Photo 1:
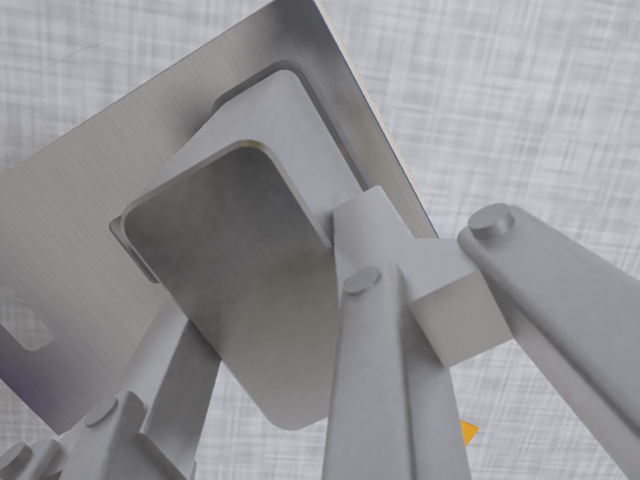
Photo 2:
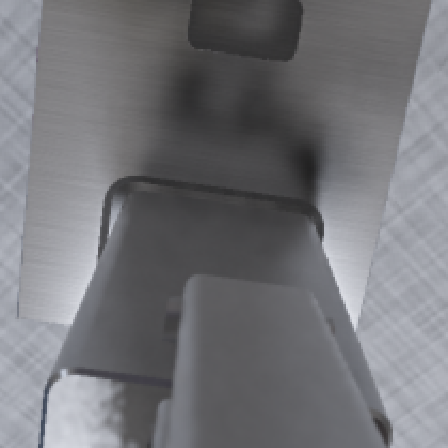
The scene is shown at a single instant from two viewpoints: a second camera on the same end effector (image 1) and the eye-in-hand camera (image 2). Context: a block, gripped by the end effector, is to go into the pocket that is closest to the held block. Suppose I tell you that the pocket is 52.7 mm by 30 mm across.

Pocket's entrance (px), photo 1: (297, 161)
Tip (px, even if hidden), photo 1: (294, 158)
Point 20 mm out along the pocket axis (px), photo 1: (295, 181)
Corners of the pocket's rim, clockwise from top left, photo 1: (208, 111), (295, 58), (380, 208), (299, 251)
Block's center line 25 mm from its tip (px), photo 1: (290, 183)
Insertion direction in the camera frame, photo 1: [0.00, -0.40, 0.92]
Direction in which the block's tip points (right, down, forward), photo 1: [0.00, -0.40, 0.91]
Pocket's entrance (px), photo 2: (209, 250)
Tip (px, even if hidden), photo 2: (214, 250)
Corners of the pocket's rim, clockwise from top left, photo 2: (114, 179), (321, 209), (299, 316), (101, 288)
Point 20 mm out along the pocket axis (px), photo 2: (208, 281)
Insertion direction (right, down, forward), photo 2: [0.01, -0.29, 0.96]
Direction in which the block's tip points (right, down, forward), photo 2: [0.01, -0.28, 0.96]
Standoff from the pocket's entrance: 0.2 mm
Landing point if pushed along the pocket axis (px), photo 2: (214, 249)
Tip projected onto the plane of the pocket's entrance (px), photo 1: (294, 158)
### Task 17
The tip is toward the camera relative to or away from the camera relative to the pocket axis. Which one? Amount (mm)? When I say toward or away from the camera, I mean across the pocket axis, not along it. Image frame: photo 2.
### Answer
Toward, 0.1 mm
